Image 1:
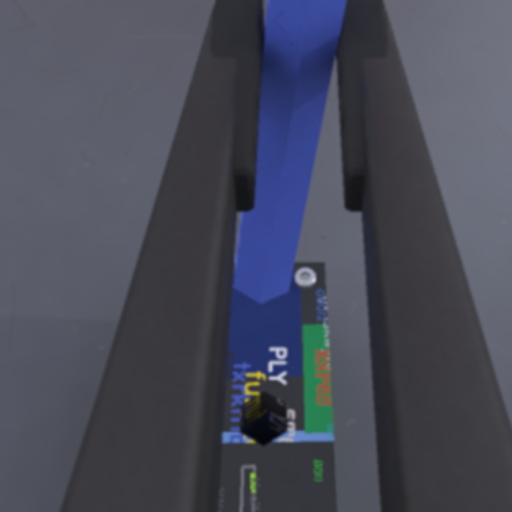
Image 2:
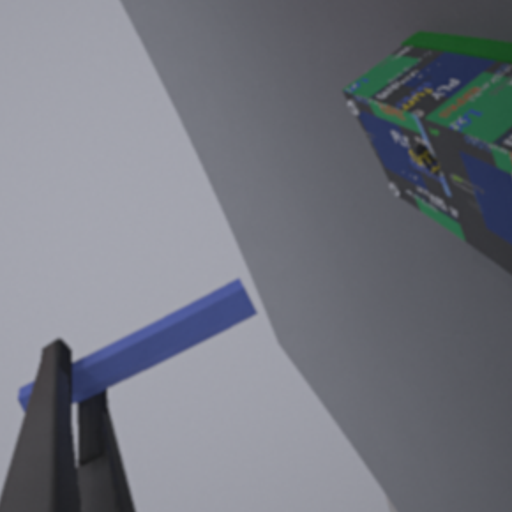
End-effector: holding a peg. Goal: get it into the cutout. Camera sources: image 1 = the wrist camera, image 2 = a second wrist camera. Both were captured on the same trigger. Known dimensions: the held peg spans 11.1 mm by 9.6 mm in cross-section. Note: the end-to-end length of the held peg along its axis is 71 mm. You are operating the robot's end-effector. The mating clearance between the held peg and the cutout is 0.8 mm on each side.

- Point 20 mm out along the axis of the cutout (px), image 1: x=261, y=375
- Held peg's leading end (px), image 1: x=261, y=275
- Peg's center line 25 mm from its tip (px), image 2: x=166, y=337
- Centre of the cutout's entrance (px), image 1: x=264, y=418

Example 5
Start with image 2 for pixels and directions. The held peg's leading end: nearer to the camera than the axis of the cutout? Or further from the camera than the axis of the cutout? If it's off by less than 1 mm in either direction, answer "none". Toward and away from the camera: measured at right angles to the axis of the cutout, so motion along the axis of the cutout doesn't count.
Nearer

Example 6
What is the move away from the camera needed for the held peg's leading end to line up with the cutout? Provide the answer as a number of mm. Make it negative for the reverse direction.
5.3
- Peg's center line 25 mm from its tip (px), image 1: x=276, y=183
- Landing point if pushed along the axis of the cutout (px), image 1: x=270, y=441

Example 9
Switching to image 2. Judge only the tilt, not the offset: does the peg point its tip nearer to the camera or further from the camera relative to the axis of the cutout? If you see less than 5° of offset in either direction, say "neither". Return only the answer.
neither
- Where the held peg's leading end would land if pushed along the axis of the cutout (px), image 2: x=435, y=159
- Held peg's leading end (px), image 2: x=248, y=295
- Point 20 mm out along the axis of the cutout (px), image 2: x=375, y=198

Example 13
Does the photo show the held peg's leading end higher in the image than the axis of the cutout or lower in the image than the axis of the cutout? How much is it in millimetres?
Lower, 1.5 mm

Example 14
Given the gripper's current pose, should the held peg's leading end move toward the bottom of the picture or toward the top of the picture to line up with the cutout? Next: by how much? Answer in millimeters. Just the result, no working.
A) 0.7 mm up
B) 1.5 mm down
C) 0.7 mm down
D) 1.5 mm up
D
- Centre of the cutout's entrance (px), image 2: x=427, y=158

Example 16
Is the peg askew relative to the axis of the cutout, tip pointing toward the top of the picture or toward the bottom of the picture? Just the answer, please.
Down

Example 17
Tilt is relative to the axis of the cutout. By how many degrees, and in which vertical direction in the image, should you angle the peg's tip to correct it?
6° up
